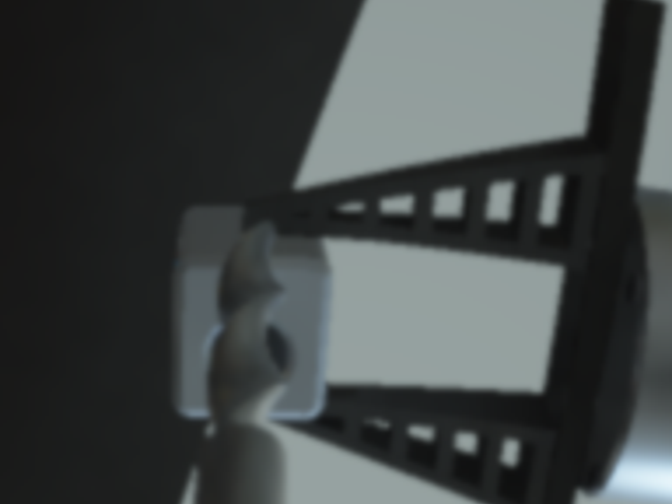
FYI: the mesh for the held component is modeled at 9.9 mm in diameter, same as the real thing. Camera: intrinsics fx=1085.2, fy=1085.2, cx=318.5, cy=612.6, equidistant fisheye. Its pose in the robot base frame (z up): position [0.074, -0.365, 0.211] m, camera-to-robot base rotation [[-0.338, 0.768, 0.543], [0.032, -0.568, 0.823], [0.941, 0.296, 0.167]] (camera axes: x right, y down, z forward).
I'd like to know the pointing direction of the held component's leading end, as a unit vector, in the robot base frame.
[-0.12, 0.99, -0.10]

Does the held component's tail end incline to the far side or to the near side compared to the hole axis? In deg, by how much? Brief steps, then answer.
If it were straight, the held component would be seen about 17° from end-on
It's seen about 24° from end-on
Its tail end leans 24 - 17 = 7° to the far side, so its leading end points to the near side
Final answer: 7° to the far side

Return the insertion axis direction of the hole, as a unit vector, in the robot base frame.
[0.00, 0.99, -0.11]

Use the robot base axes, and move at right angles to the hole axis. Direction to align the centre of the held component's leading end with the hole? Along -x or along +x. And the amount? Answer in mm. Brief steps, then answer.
Move right ≈ -1.8 mm, along [-0.36, 0.10, 0.93]
Move to the far side ≈ 19.6 mm, along [0.93, 0.04, 0.35]
x: -1.8 × -0.36 + 19.6 × 0.93 = 18.9 mm
Final answer: 18.9 mm +x

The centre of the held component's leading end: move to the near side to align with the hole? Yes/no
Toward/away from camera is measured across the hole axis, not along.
no

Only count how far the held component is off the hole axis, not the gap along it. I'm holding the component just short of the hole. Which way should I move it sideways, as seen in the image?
Left.

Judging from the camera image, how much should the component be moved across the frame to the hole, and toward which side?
1.8 mm toward the left

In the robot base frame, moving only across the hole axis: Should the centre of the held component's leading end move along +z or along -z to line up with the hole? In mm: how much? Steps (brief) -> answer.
Move right ≈ -1.8 mm, along [-0.36, 0.10, 0.93]
Move to the far side ≈ 19.6 mm, along [0.93, 0.04, 0.35]
z: -1.8 × 0.93 + 19.6 × 0.35 = 5.2 mm
Final answer: 5.2 mm +z

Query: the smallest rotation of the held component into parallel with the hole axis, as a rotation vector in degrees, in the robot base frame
[0, -1, -7]

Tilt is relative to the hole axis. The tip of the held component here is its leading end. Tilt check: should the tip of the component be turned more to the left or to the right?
left

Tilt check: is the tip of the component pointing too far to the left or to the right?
right
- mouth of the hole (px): (249, 358)
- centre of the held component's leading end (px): (255, 247)
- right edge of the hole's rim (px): (289, 356)
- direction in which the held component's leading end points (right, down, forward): [-0.02, -0.69, 0.73]
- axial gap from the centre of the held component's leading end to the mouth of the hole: 2.1 mm
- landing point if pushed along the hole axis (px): (254, 243)
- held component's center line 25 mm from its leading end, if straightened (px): (258, 303)
